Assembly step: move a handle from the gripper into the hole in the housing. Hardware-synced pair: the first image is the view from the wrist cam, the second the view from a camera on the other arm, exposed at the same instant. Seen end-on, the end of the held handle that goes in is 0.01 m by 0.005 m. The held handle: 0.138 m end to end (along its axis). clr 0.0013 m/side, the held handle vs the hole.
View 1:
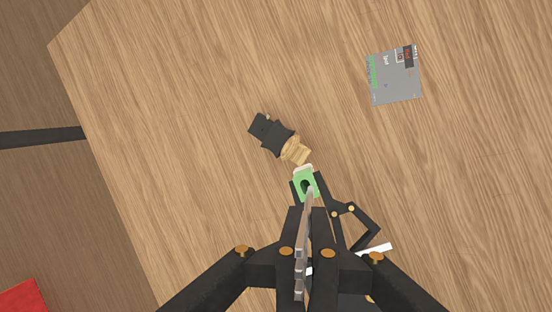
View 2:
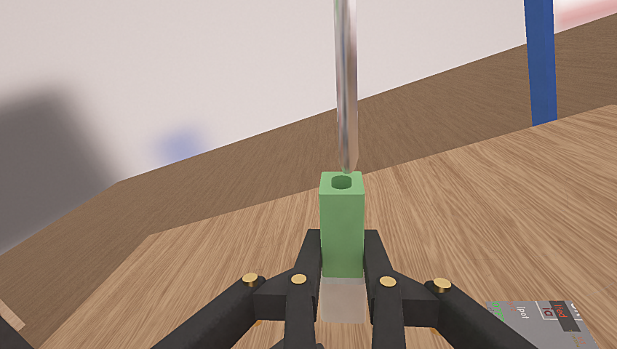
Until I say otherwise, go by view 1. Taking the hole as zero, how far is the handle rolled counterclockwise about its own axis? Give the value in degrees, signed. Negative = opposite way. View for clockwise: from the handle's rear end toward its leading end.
-21
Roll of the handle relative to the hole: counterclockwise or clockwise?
Clockwise
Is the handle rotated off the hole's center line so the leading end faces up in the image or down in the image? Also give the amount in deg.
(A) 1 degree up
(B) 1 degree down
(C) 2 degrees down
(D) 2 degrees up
C
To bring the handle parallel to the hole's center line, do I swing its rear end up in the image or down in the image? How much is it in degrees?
Down, 2 degrees
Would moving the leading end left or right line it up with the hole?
Left
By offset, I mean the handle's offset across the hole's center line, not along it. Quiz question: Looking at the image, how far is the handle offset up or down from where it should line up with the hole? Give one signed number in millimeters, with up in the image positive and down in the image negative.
-2.0 mm
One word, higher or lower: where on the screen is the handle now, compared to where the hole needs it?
lower
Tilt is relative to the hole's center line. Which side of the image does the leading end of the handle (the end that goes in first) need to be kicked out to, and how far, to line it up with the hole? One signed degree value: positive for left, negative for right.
2°
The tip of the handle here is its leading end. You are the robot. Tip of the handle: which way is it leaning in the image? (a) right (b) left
a
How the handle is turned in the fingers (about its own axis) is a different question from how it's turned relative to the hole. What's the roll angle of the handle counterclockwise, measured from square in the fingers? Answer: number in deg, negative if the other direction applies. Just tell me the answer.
0
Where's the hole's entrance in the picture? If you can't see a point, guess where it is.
x=305, y=187
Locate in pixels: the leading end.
x=310, y=191
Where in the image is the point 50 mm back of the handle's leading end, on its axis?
x=308, y=205
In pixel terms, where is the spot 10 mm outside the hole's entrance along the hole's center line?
x=305, y=189
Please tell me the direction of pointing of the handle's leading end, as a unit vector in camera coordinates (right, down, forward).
[0.15, -0.03, 0.99]
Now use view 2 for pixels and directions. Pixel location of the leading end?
x=349, y=170
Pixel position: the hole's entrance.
x=341, y=181
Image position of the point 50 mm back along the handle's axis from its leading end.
x=345, y=11
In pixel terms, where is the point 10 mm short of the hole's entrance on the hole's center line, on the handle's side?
x=341, y=156
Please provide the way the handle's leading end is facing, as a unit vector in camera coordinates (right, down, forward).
[0.07, 0.94, 0.34]
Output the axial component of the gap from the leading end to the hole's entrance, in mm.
5.7 mm
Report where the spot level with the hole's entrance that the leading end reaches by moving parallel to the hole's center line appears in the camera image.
x=349, y=185
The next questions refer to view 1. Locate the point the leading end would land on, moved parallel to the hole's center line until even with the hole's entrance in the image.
x=310, y=189
